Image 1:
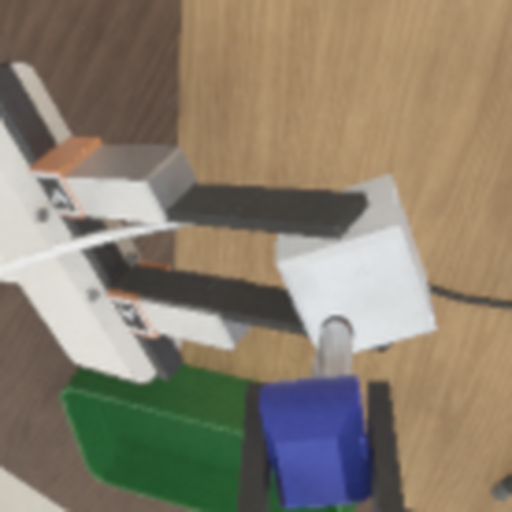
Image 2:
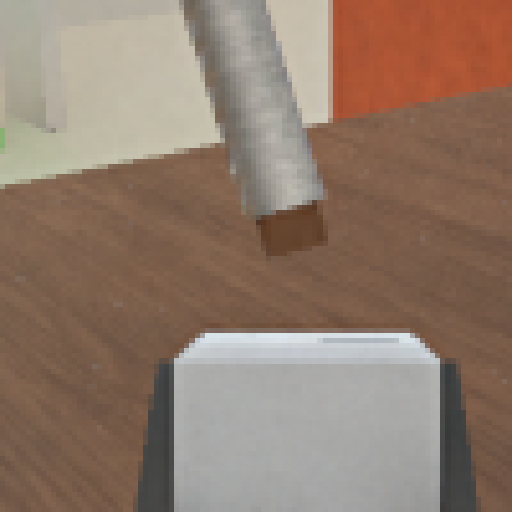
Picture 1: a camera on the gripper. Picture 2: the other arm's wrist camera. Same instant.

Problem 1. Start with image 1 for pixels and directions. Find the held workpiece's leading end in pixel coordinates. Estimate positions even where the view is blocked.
(338, 333)
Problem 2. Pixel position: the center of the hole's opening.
(337, 331)
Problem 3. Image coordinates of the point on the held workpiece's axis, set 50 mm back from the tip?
(317, 439)
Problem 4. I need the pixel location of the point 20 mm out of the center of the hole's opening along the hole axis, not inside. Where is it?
(340, 384)
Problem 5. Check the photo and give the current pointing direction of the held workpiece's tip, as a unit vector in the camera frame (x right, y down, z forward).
[0.14, -0.38, 0.91]
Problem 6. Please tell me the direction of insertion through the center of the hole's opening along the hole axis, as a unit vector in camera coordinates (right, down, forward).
[0.03, -0.62, 0.79]
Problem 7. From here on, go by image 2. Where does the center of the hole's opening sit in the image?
(360, 341)
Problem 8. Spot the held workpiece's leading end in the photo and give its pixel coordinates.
(298, 251)
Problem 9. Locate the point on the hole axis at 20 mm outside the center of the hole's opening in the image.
(360, 185)
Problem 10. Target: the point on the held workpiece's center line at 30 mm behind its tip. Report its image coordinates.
(231, 29)
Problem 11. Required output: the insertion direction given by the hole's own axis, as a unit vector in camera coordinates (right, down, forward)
[0.00, 1.00, 0.00]
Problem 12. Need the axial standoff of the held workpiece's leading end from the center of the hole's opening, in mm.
11.6 mm
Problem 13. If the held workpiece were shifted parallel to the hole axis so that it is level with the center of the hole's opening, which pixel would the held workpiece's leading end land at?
(298, 340)
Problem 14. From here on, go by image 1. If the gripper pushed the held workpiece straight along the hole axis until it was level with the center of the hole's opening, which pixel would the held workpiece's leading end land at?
(336, 304)
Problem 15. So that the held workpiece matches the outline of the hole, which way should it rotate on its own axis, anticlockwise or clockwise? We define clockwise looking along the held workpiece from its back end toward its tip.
anticlockwise
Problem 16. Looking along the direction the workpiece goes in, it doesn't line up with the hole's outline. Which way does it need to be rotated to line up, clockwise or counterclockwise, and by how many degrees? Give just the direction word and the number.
counterclockwise 10
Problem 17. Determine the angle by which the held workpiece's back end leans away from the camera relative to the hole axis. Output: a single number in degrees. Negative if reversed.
-16
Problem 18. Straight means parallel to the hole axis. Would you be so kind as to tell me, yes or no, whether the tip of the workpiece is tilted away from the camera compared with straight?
Yes
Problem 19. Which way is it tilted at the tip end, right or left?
right
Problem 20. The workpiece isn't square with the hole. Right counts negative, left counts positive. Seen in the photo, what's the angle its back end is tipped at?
5°
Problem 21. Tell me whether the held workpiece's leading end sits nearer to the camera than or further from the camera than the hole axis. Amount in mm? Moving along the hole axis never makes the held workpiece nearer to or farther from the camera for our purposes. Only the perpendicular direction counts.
nearer, 8.3 mm
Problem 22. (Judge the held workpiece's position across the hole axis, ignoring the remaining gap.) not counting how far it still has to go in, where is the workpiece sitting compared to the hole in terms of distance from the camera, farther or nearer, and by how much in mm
nearer, 8.3 mm
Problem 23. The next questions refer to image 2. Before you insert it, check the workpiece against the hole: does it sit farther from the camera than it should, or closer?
Farther
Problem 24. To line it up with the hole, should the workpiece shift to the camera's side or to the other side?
the camera's side
